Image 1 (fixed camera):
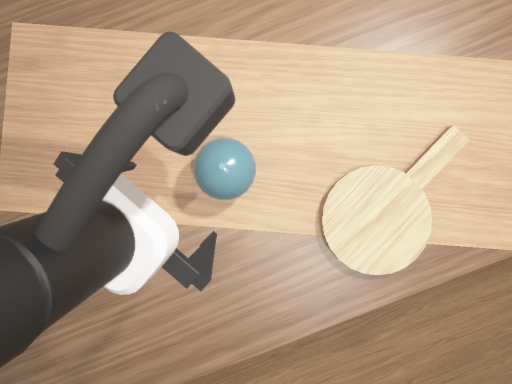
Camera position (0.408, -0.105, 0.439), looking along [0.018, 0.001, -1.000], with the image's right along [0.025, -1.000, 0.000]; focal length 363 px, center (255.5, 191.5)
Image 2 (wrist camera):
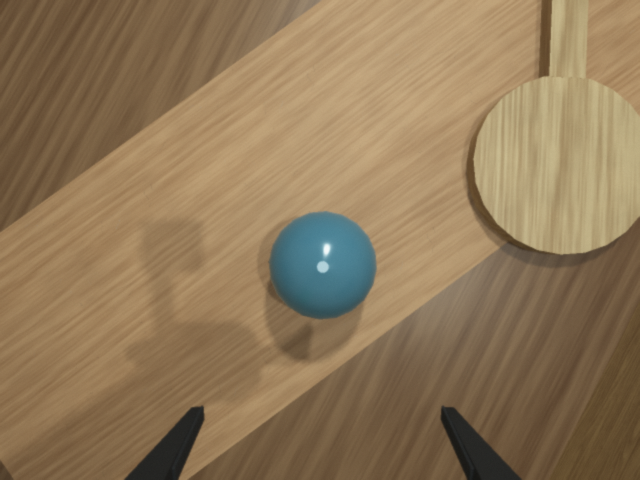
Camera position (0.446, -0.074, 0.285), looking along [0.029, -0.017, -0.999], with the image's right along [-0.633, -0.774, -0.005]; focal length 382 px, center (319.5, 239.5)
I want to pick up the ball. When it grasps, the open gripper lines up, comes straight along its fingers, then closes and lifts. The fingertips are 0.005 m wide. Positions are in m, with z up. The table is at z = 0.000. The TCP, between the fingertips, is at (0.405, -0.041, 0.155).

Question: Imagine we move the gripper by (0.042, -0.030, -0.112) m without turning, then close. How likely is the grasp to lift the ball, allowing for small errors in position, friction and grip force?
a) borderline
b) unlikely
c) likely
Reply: c
